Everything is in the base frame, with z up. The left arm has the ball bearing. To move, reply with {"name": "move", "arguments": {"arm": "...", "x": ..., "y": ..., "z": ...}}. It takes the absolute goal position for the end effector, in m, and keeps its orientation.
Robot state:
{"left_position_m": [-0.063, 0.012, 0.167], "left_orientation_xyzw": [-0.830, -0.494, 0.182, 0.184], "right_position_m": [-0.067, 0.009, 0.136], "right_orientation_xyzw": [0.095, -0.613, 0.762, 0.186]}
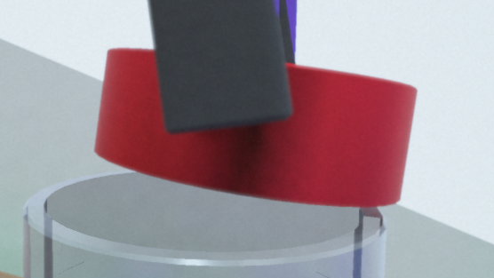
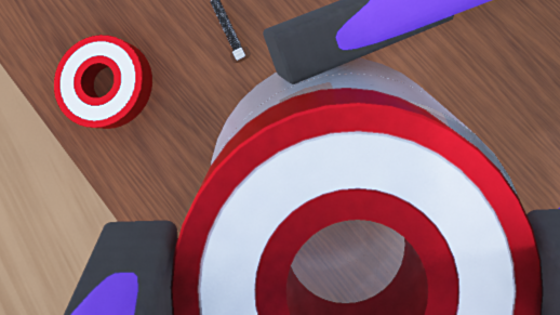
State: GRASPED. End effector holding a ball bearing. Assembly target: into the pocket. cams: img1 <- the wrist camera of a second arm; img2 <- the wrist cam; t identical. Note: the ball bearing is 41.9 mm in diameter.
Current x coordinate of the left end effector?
-0.063 m

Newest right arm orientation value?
[0.095, -0.613, 0.762, 0.186]
